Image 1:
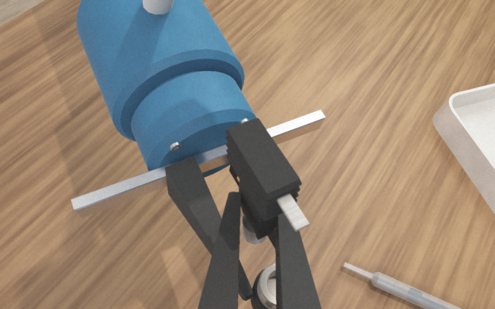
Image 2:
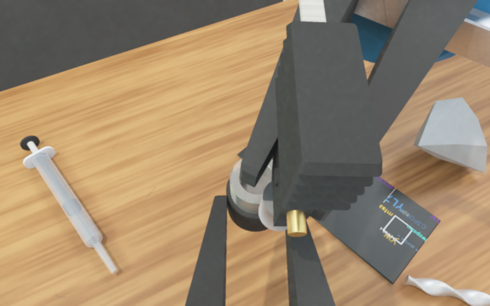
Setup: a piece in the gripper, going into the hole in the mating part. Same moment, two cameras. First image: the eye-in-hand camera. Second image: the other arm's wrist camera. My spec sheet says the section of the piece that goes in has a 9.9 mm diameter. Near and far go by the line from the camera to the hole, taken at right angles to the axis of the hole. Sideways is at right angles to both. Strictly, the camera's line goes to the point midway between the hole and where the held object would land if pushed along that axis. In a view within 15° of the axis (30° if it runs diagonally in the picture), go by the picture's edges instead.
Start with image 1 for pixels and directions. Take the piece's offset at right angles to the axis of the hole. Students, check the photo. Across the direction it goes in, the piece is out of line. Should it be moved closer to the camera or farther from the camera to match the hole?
Closer
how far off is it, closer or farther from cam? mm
farther, 9 mm
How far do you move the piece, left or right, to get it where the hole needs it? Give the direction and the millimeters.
17 mm right
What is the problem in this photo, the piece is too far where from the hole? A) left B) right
A
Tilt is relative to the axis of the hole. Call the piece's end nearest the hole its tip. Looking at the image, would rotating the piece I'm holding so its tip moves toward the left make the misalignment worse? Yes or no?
No
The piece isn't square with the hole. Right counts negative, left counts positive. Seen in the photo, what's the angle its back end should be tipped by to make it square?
-4°
